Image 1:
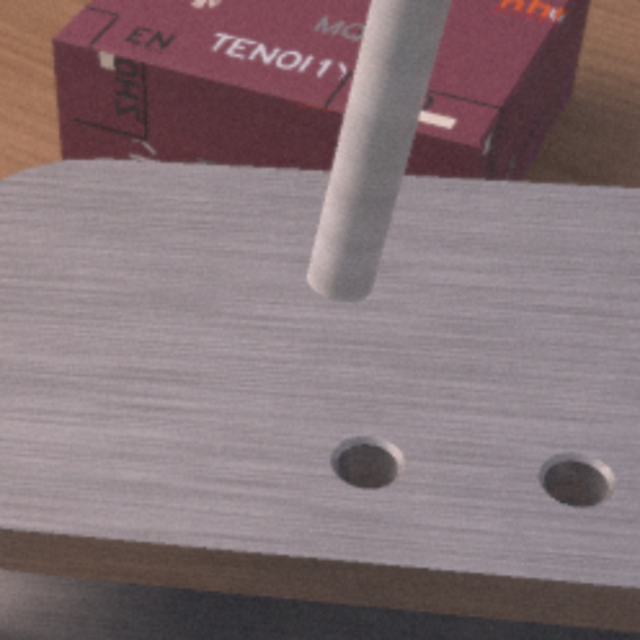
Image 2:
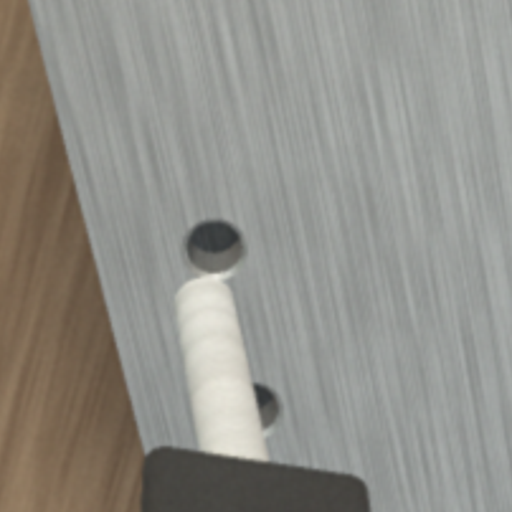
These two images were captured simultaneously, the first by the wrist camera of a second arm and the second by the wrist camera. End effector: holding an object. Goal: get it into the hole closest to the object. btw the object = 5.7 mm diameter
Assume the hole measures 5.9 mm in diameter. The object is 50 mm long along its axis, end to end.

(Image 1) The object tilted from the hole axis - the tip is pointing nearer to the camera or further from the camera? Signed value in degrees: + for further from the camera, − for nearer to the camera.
-4.3
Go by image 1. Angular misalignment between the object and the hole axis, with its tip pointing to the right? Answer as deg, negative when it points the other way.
-7.6
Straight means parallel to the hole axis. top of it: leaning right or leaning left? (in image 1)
right
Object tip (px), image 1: (340, 281)
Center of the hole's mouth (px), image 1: (367, 462)
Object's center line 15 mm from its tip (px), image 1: (378, 130)
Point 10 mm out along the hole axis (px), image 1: (376, 387)
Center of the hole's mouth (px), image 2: (214, 250)
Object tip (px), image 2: (203, 303)
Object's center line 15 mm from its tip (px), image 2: (220, 390)
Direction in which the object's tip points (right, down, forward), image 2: [-0.09, -0.53, 0.85]
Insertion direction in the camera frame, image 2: [0.00, -0.43, 0.90]
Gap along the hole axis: 22.5 mm
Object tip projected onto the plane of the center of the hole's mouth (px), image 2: (203, 215)
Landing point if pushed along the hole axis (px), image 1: (324, 461)
